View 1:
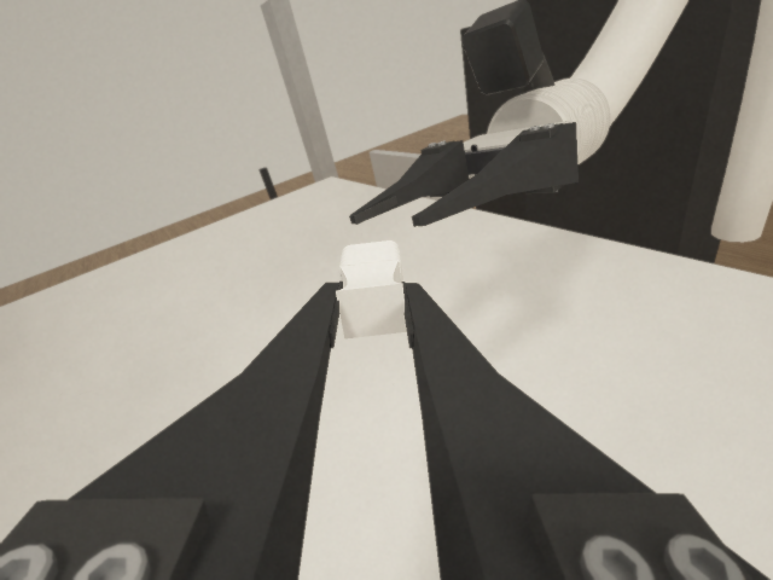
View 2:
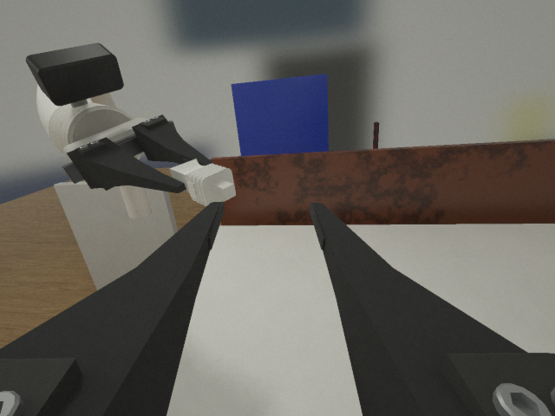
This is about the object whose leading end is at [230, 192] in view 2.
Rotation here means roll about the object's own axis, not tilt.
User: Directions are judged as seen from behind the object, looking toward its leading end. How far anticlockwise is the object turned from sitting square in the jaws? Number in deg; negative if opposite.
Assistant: 8
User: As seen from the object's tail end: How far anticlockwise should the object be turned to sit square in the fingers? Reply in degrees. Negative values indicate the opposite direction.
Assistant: -8
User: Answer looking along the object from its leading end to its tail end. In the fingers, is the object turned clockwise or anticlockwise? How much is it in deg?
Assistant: 8° clockwise
